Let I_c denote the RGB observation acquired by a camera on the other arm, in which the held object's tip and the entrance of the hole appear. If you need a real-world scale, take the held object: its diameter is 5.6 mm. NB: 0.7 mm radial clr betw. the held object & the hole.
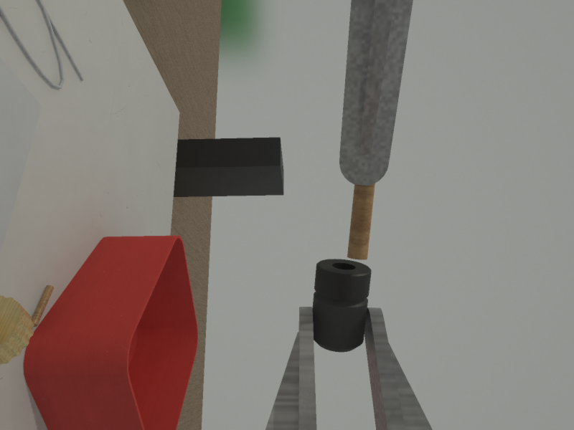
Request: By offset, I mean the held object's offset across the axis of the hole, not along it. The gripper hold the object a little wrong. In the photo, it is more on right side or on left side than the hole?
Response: Right side
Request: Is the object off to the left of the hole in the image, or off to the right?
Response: It's off to the right.
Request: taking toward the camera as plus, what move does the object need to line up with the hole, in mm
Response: -5.5 mm
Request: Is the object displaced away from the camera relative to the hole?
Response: No
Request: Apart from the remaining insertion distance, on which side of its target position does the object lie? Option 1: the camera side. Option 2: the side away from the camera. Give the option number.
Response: 1
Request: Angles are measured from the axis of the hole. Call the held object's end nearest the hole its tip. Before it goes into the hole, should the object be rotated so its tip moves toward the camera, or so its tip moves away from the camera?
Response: It should be rotated so its tip moves away from the camera.
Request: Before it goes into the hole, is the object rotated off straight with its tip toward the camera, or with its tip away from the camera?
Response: It's rotated with its tip toward the camera.
